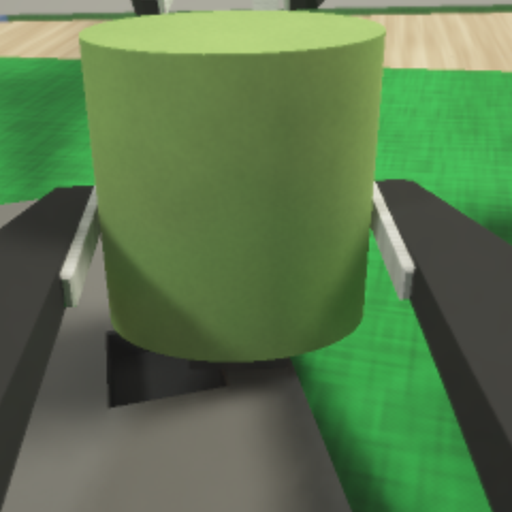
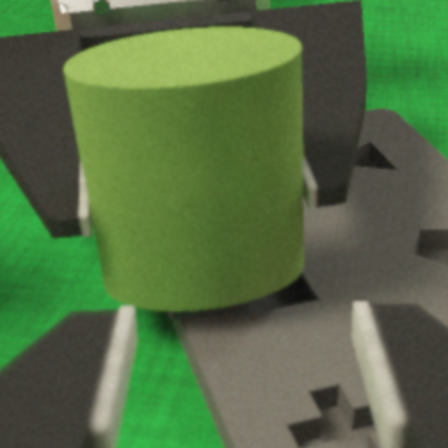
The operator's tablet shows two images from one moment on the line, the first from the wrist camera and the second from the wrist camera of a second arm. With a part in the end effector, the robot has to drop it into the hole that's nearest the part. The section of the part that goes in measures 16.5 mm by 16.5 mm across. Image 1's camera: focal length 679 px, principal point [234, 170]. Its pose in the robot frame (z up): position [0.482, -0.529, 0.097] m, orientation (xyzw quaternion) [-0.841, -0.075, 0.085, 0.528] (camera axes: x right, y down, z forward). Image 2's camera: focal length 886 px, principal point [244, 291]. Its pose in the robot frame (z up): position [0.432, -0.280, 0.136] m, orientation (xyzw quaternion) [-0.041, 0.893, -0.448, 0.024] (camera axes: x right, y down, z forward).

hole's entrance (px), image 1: [163, 357]
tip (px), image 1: [237, 338]
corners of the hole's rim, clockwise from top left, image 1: [108, 332], [208, 315], [226, 384], [110, 405]
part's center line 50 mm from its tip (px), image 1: [232, 65]
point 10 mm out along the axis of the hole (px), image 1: [157, 310]
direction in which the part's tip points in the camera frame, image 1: [0.02, 0.91, 0.42]
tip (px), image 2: [207, 293]
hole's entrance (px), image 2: [263, 283]
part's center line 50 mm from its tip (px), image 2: [186, 82]
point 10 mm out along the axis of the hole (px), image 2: [263, 246]
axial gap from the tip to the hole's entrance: 0.6 mm
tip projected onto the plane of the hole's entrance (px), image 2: [207, 295]
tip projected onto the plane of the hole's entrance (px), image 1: [237, 341]
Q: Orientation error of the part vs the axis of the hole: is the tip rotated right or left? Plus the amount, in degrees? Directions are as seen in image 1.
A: left, 3°
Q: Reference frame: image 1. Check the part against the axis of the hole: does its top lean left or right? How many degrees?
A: right, 3°
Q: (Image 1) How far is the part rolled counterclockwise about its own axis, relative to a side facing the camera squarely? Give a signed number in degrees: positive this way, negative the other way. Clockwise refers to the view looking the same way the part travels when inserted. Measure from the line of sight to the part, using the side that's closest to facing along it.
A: 0
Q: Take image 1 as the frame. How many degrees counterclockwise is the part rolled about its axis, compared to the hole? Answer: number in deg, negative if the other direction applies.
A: -10
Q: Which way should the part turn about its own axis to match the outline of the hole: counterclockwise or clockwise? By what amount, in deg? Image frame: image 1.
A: counterclockwise, 10°
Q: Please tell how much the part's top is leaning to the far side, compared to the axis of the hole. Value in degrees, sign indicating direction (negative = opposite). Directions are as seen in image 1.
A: 0
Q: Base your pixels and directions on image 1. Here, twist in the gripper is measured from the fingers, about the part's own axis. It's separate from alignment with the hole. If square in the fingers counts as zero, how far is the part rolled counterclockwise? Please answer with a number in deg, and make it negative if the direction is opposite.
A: 0
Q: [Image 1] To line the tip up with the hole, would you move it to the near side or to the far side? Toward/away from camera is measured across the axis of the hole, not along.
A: near side
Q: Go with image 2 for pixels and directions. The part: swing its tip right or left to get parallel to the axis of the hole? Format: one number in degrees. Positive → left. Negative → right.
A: 3
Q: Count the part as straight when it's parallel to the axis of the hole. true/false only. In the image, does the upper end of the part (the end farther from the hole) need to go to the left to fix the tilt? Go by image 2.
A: false
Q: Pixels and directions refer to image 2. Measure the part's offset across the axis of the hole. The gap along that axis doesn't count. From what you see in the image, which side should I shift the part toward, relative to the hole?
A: The right
